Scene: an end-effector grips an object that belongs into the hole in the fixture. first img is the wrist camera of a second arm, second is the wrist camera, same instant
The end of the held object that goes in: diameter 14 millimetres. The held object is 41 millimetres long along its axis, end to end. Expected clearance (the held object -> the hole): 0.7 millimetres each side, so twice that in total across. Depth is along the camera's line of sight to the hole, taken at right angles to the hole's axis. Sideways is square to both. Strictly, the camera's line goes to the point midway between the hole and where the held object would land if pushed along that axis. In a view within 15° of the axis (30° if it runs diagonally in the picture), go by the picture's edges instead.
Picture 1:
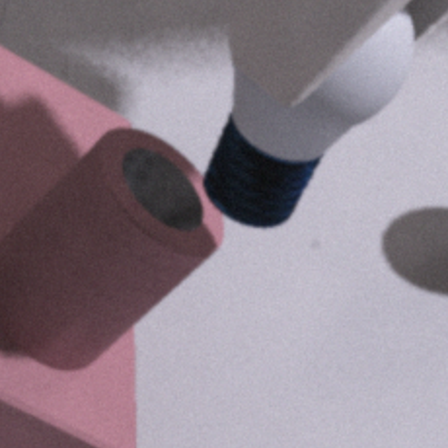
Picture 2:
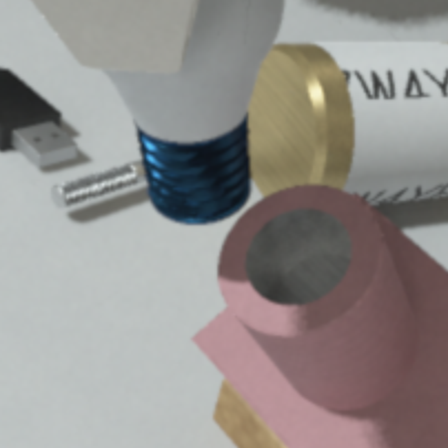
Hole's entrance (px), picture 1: (163, 188)
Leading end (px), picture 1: (247, 194)
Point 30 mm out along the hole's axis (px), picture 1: (295, 61)
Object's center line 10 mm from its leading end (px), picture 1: (271, 144)
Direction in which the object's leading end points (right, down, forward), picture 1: [-0.23, 0.74, 0.63]
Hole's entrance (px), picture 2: (297, 256)
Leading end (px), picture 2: (200, 192)
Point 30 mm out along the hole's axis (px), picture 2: (225, 130)
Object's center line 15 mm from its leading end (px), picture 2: (189, 98)
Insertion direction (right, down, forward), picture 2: [0.25, 0.44, 0.86]
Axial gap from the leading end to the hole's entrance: 0.0129 m
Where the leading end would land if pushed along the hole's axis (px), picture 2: (233, 238)
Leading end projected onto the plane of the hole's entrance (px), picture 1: (190, 247)
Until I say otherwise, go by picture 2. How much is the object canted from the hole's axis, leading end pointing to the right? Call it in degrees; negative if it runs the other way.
-20
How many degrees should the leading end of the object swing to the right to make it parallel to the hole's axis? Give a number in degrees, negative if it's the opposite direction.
20
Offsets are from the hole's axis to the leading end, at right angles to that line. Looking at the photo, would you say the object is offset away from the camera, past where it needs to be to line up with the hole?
Yes
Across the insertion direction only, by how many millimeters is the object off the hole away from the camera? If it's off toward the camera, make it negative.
+8.3 mm
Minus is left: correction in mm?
6.4 mm
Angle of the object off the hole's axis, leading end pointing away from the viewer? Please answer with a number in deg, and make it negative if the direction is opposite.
-7
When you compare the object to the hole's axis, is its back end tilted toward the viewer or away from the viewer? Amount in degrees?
Away, 7°
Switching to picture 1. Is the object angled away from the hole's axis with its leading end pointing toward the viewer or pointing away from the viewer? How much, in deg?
Away, 13°
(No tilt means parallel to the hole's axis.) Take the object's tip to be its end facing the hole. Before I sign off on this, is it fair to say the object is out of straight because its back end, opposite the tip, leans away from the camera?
No
